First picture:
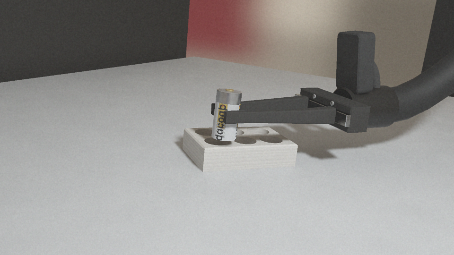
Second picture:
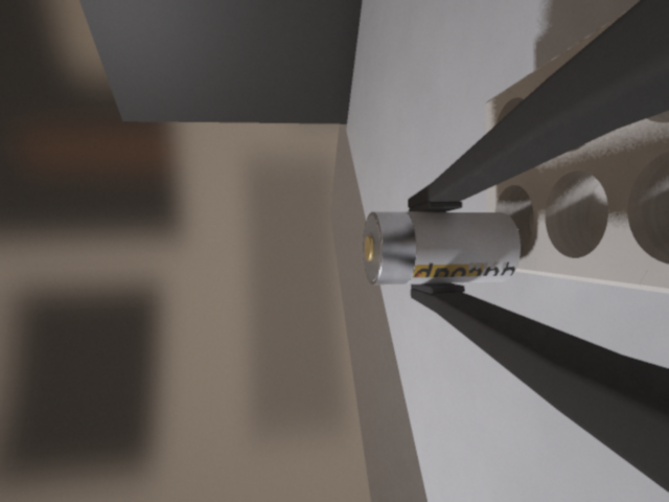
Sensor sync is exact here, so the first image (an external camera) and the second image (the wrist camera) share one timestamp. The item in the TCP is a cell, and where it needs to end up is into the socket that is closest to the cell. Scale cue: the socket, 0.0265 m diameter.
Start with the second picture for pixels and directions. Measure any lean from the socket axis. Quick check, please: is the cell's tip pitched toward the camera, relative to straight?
No

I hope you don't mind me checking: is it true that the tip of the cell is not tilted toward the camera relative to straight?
Yes

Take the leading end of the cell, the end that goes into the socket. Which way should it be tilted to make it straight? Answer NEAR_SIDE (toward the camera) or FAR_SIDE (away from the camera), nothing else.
NEAR_SIDE

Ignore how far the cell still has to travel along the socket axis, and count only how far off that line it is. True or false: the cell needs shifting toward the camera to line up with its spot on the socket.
False

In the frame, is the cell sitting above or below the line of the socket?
Below

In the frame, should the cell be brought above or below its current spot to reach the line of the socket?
Above

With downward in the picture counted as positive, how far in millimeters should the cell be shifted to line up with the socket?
-10 mm
